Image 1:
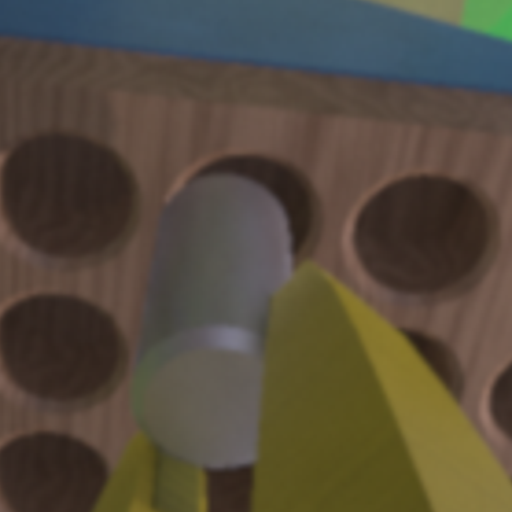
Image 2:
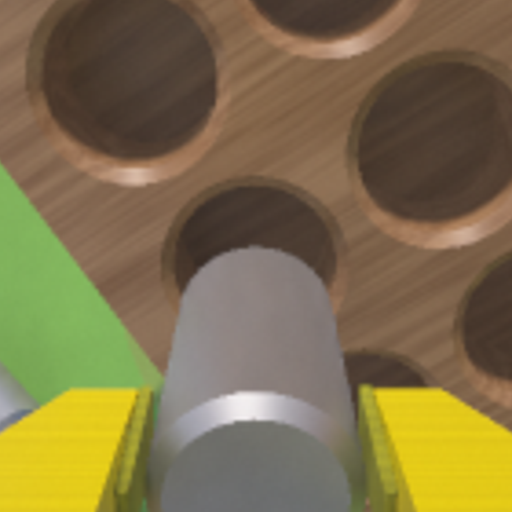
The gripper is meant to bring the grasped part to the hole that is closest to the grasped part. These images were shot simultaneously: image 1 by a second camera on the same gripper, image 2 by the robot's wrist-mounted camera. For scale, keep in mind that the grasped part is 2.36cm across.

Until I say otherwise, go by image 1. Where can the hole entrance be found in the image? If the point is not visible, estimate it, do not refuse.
(243, 221)

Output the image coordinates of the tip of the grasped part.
(223, 228)

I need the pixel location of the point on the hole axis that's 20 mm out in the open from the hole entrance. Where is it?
(243, 275)

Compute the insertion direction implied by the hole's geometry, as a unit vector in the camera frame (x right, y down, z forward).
[0.00, -0.40, 0.92]

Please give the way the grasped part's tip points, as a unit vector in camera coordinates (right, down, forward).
[0.00, -0.40, 0.92]

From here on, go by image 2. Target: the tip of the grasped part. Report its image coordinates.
(255, 316)

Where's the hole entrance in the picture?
(254, 269)

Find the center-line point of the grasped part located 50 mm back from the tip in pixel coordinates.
(255, 495)

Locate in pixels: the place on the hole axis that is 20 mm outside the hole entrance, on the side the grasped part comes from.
(254, 316)

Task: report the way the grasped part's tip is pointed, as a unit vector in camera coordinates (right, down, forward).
[0.00, -0.39, 0.92]

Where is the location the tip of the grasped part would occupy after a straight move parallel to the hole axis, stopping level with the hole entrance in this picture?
(255, 297)

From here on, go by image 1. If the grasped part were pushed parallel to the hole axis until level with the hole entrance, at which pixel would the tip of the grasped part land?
(223, 208)

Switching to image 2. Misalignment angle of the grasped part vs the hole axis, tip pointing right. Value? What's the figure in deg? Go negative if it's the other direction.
0

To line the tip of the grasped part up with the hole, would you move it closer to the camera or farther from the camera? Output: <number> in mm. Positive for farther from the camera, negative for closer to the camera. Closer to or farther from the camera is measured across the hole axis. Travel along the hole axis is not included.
-5

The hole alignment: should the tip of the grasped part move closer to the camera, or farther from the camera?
closer
